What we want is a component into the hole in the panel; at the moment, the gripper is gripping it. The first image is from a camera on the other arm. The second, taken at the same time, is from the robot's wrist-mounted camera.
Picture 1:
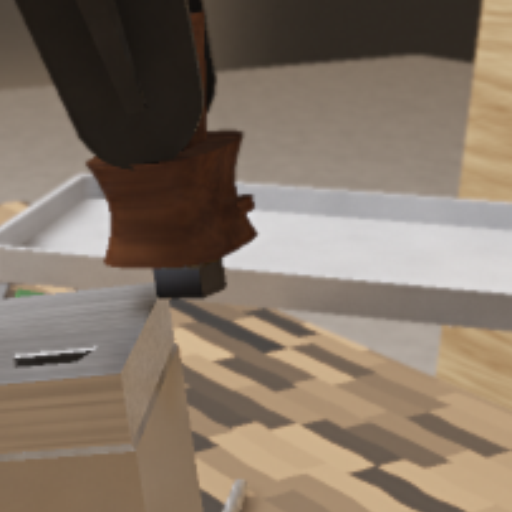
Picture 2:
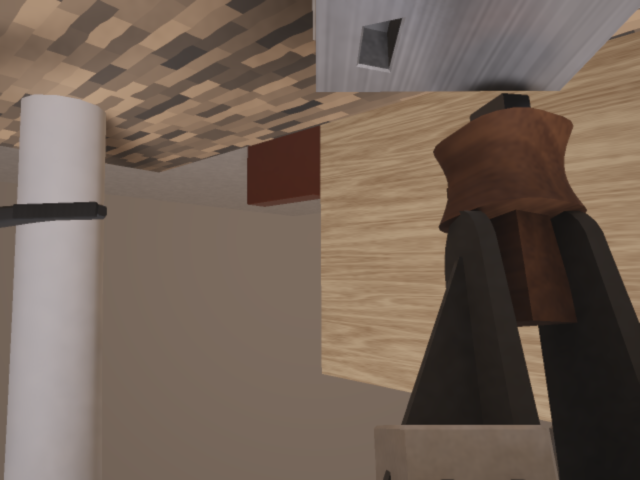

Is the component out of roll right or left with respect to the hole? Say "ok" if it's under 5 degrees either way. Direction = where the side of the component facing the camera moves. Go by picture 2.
right

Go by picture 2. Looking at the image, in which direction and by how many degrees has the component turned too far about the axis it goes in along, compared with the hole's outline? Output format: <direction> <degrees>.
clockwise 24

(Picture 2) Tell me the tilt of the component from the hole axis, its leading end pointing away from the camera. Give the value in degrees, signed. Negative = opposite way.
1

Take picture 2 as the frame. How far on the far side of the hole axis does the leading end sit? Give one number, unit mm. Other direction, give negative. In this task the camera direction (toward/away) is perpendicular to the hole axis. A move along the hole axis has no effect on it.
24.6
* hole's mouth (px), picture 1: (50, 357)
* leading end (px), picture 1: (188, 293)
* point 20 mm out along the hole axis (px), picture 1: (25, 225)
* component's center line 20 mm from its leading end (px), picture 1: (167, 171)
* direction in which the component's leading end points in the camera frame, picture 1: [0.19, 0.90, 0.39]
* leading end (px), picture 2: (494, 106)
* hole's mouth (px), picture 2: (378, 47)
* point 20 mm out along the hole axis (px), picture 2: (383, 165)
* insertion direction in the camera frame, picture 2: [-0.01, -0.97, 0.23]
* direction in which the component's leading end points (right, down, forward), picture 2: [0.00, -0.97, 0.26]
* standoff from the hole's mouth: 0.3 mm
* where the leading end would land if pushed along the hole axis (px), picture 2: (494, 105)
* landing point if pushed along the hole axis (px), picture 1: (188, 295)

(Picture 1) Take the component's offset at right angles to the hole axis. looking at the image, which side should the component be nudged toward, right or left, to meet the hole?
left

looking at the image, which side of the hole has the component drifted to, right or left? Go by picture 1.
right
